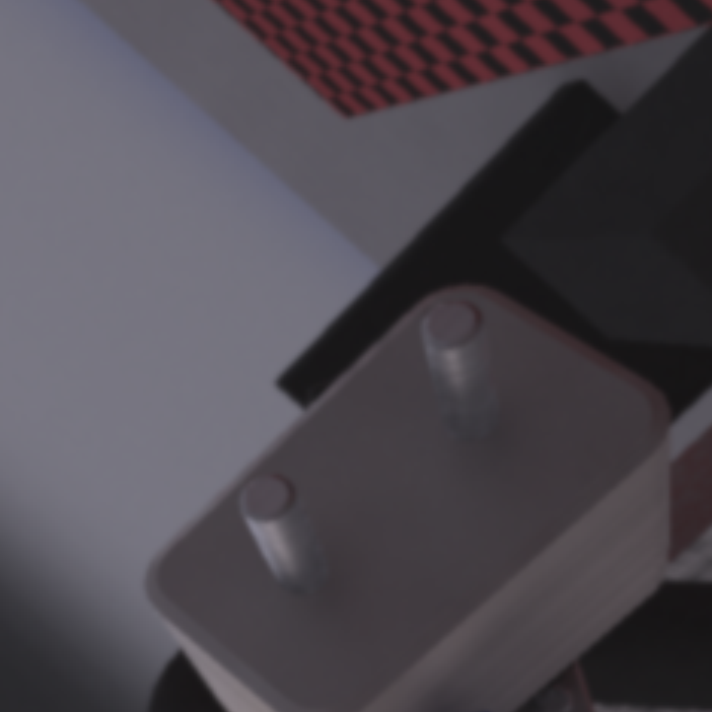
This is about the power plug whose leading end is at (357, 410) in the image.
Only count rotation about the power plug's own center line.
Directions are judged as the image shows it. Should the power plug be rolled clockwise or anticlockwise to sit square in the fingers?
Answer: clockwise
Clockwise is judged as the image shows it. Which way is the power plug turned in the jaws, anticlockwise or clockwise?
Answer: anticlockwise
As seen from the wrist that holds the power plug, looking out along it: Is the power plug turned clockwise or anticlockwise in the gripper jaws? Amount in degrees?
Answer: clockwise, 30°
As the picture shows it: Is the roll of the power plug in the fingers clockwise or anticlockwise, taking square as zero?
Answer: anticlockwise
